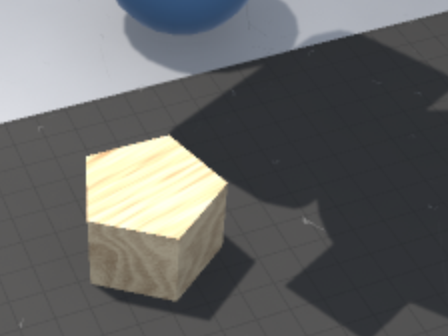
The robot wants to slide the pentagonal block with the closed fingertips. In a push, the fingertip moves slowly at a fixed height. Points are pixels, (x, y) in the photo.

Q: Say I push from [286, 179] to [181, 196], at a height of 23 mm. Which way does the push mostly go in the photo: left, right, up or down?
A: left

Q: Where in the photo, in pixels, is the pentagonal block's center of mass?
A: [149, 218]

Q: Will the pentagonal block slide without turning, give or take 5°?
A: Yes
